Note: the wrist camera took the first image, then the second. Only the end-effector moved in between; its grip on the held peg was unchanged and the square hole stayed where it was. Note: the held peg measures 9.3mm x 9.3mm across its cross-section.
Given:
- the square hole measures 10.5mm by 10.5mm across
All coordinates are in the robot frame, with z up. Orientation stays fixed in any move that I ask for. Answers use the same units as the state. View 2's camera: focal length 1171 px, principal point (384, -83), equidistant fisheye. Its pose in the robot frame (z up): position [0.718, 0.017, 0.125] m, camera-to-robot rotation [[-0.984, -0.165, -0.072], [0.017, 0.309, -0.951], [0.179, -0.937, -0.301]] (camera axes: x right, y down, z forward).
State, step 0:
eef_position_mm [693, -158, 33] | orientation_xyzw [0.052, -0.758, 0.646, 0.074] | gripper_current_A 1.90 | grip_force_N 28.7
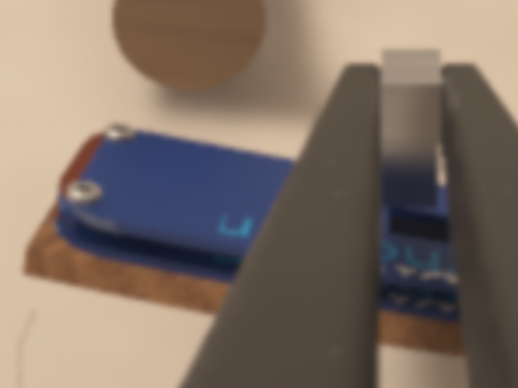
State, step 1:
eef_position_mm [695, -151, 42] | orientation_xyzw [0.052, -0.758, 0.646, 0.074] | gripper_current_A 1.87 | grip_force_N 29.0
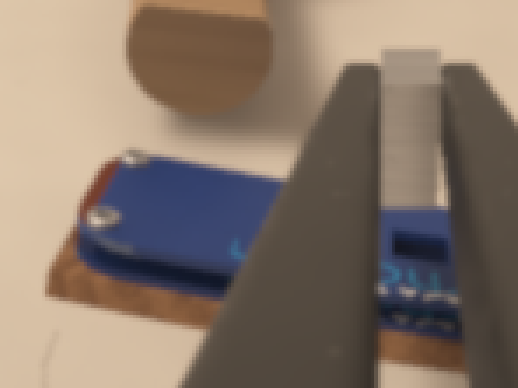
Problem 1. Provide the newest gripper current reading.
1.87 A
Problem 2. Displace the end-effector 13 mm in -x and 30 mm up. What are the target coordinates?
[682, -151, 72]
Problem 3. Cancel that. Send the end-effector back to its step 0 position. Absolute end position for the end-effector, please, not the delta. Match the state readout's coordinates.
[693, -158, 33]
